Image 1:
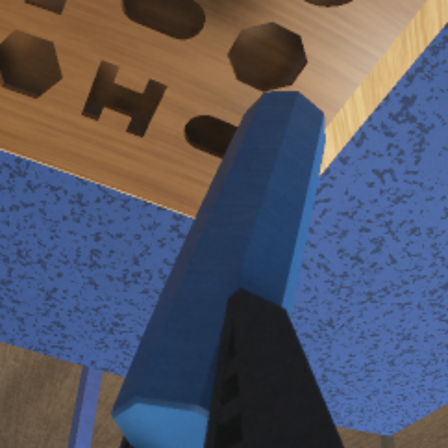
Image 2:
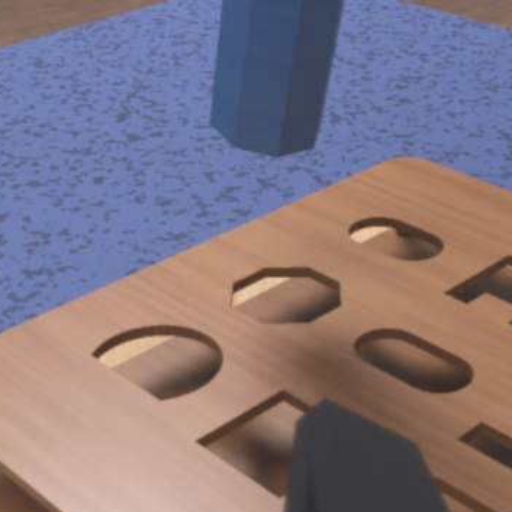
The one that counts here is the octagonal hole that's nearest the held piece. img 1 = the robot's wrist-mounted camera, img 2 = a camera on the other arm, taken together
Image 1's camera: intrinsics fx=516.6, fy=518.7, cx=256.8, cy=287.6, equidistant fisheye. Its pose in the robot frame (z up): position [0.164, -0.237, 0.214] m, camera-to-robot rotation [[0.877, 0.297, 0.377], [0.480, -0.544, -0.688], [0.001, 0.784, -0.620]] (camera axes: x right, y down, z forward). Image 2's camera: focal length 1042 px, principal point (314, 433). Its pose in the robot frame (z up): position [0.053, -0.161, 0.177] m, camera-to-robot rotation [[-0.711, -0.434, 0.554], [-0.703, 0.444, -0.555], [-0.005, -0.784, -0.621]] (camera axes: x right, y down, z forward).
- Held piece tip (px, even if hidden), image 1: (285, 126)
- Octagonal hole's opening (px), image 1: (267, 58)
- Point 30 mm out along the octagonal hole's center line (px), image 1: (269, 102)
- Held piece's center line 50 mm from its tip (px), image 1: (248, 240)
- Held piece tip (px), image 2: (265, 127)
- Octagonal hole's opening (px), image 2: (286, 294)
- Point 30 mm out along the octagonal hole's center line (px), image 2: (283, 173)
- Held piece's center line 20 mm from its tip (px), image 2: (278, 38)
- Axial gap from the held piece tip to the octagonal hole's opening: 38.9 mm
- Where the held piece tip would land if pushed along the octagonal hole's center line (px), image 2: (271, 286)
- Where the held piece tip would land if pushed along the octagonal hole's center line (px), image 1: (280, 64)
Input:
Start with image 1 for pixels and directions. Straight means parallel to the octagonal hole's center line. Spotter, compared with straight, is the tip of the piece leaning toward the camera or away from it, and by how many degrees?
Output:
Away from the camera, 6°
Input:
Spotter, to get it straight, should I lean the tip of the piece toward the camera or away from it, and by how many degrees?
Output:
Toward the camera, 6°
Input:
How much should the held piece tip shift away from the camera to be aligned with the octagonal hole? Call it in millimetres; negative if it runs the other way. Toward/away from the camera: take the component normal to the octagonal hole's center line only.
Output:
-2.8
